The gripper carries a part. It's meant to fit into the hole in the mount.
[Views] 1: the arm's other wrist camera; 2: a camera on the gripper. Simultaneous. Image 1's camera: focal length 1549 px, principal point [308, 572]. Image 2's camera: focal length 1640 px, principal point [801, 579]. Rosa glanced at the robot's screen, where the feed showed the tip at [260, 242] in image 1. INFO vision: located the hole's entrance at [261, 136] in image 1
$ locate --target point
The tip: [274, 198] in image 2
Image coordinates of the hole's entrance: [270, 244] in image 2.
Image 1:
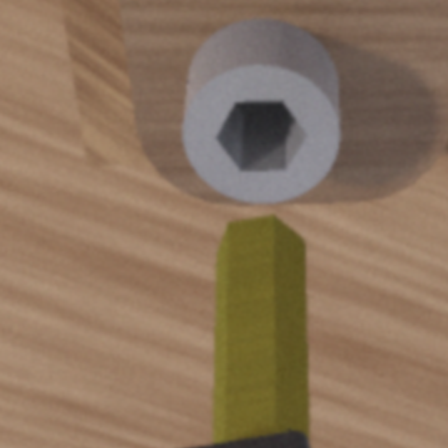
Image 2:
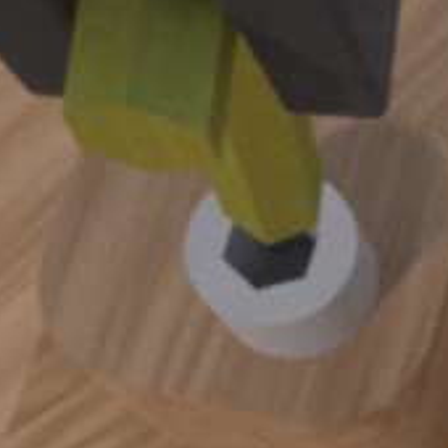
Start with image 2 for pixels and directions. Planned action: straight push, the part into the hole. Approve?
No. Swing the part's rear end 9° left, pivoting on its tip. Roll it 10° clockwise, as seen from its rear end. Move the part 3.6 mm left and 0.9 mm up in the image. Then guide it straight in.
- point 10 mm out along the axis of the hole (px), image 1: [259, 197]
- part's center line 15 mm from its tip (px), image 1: [260, 367]
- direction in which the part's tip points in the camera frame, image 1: [-0.02, -0.83, 0.55]
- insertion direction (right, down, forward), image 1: [0.00, -0.74, 0.67]
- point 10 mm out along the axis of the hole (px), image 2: [236, 195]
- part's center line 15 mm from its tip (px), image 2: [248, 113]
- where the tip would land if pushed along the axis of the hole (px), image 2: [312, 255]
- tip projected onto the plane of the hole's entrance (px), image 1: [263, 170]
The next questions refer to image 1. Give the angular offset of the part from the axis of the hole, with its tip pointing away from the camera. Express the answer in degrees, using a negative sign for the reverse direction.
-9
